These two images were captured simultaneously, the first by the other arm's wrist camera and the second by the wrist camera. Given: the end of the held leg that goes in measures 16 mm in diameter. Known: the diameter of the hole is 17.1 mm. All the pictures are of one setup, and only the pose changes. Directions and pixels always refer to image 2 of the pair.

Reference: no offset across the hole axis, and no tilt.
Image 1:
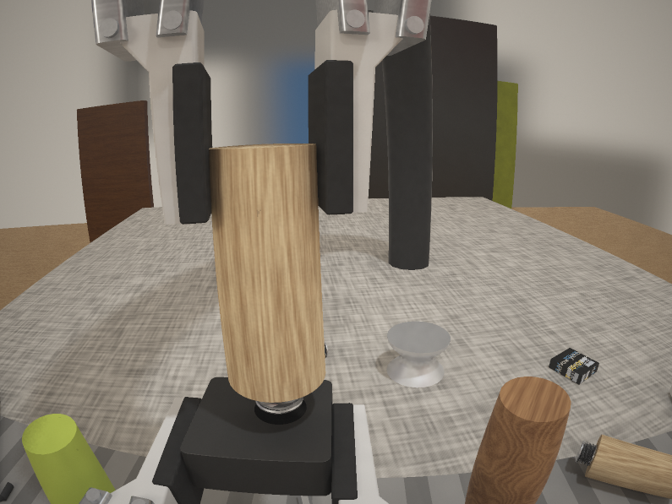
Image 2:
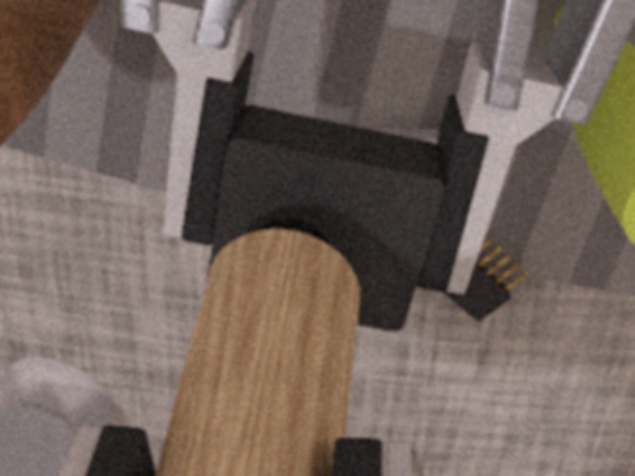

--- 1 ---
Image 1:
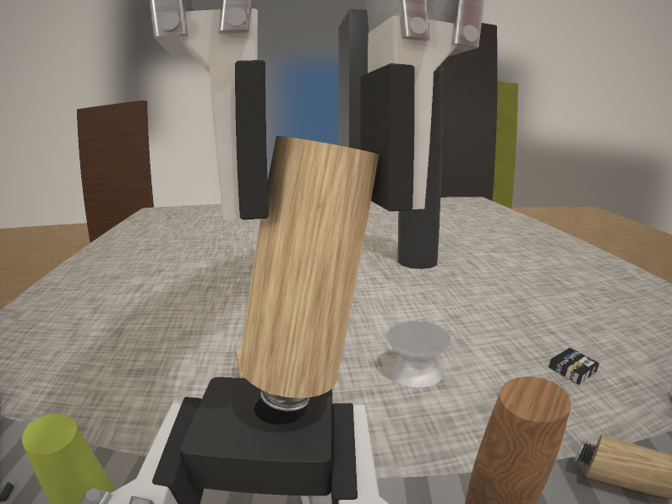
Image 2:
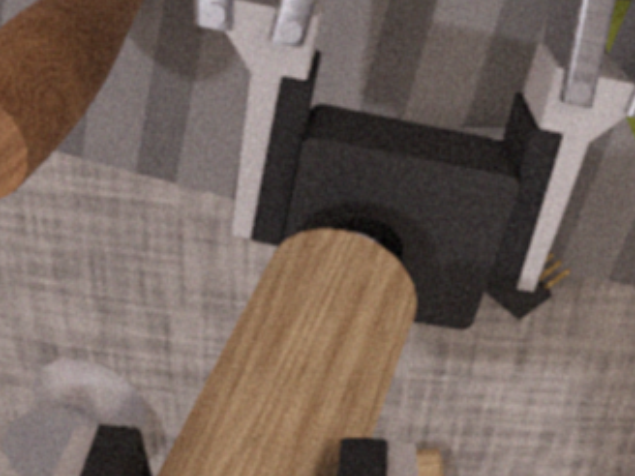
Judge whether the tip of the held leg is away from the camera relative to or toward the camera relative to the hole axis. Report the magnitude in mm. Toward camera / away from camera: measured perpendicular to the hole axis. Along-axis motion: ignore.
1 mm toward

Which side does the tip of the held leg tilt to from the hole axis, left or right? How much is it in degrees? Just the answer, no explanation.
11.4 degrees right

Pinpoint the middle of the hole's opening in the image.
[362, 251]

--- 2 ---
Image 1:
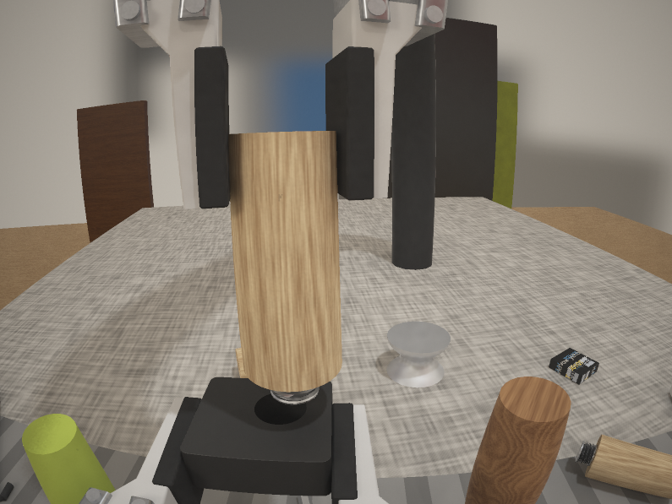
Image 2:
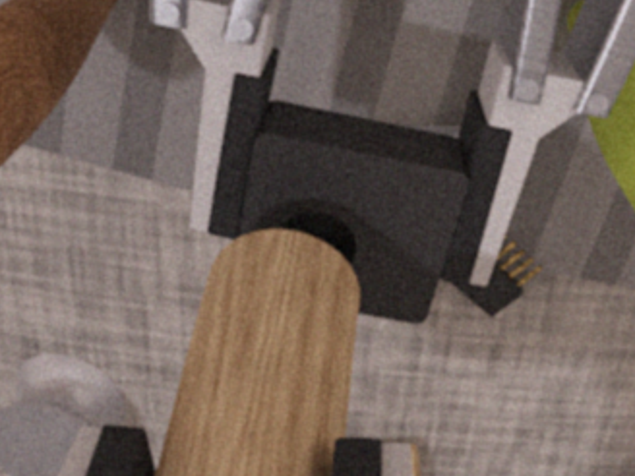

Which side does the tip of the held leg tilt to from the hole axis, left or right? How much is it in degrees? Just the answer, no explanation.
0.0 degrees

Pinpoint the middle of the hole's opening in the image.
[316, 245]
